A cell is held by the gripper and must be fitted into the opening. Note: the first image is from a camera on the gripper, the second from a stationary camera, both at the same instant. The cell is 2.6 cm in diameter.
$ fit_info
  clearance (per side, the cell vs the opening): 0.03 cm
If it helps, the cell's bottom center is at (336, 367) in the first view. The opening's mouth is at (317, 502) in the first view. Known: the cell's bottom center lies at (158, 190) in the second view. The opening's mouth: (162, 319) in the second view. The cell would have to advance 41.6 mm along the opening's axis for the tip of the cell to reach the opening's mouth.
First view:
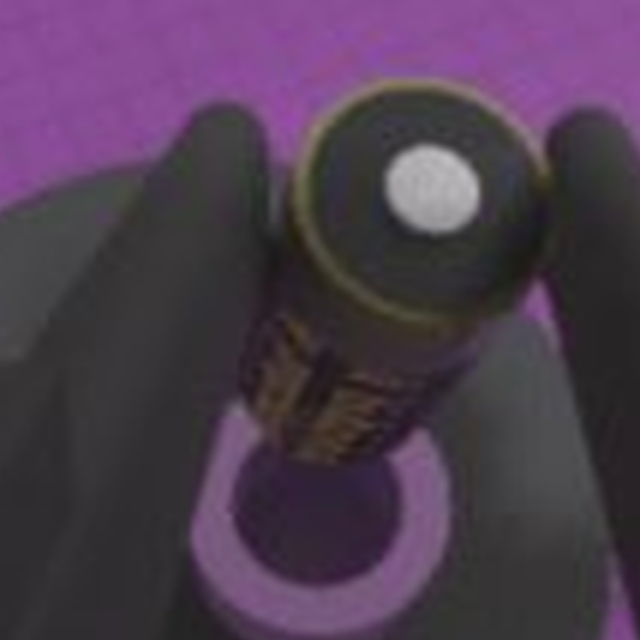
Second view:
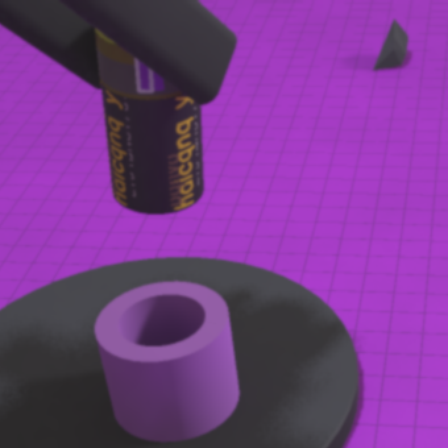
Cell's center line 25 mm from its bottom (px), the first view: (376, 294)
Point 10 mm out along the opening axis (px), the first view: (321, 487)
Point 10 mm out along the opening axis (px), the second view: (157, 293)
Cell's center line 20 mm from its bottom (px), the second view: (154, 128)
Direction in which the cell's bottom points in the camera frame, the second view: [-0.07, 0.76, 0.64]
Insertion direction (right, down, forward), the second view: [0.03, 0.80, 0.60]
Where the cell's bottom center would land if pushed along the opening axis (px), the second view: (178, 306)
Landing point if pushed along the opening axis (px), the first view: (319, 453)
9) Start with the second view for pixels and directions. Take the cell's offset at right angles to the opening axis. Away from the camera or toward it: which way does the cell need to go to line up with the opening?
toward
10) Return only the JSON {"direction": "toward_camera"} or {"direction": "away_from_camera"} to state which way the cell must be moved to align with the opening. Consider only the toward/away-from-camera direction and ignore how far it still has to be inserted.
{"direction": "toward_camera"}
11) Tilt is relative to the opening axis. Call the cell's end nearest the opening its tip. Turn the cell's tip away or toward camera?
toward
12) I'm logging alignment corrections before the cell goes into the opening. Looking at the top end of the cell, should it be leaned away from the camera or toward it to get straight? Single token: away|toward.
away
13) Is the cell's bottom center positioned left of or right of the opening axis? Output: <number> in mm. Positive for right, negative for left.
5.7
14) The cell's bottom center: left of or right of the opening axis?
Right
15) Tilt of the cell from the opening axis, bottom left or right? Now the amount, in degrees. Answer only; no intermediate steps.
5 degrees left
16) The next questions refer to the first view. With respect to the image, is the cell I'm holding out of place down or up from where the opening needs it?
up
